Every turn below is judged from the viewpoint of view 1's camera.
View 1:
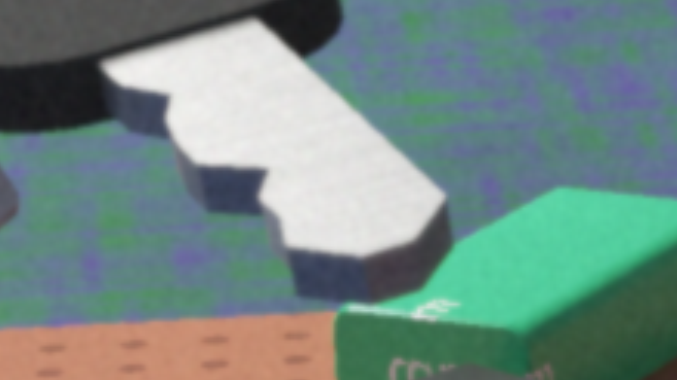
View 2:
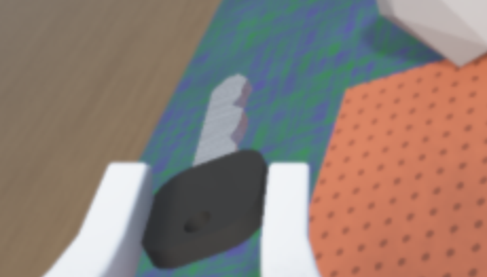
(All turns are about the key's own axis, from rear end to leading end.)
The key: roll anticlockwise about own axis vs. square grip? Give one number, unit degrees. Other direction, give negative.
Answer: -22.7
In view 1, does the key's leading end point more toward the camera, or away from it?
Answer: Toward
